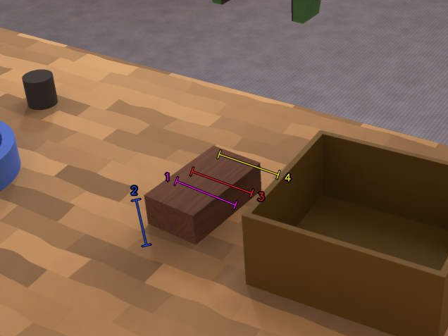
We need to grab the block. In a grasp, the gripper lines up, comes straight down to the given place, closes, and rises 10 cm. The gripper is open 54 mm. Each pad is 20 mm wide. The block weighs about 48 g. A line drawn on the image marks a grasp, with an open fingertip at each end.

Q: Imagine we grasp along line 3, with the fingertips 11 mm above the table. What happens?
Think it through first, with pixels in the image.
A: Open fingertips: (192, 171) and (251, 193)
Way in: clear.
The fingers overlap it by 13 mm from their tips.
Width at the pads: 43 mm
Once gripped, the pads press on it head-on.
Weight: about 48 g
Center of mass: (205, 192), 18 mm horizontally from the middle of where it's gripped
The pads can hold that.
Answer: It's held firmly, and lifts cleanly.
